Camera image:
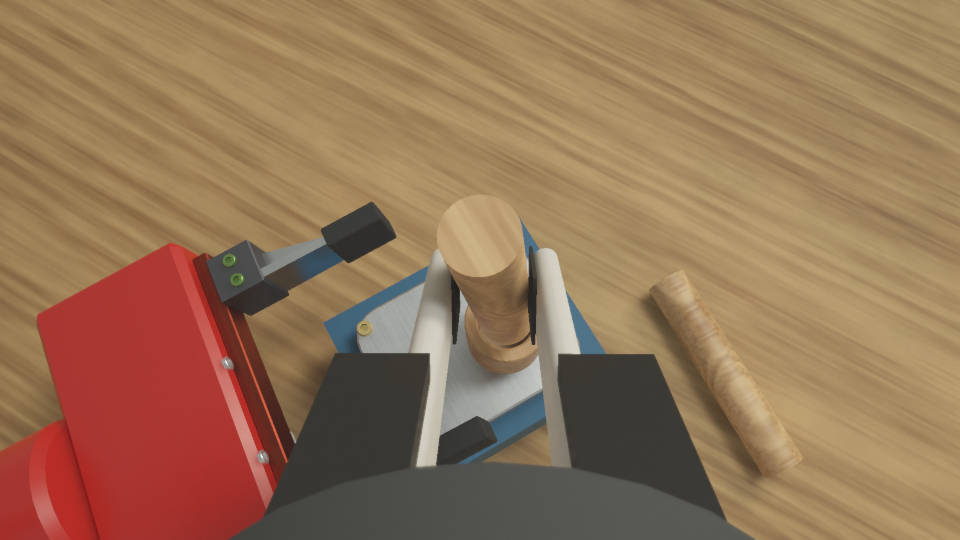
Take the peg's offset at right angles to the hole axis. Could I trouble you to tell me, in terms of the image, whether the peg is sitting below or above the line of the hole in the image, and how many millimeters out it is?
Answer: Below, 1.9 mm
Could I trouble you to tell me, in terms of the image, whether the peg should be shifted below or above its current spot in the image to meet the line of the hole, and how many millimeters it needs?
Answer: Above, 1.9 mm
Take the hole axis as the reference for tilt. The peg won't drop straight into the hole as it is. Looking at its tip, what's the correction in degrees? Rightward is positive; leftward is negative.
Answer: -4.4°
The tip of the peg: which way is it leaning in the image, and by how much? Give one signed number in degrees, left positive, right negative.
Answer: -4.4°
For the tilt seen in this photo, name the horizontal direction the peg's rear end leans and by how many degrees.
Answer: Left, 4.4°
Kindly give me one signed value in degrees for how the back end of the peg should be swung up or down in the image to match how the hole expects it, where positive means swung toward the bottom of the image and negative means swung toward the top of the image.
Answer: -3.3°
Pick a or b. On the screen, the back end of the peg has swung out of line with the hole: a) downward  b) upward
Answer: a
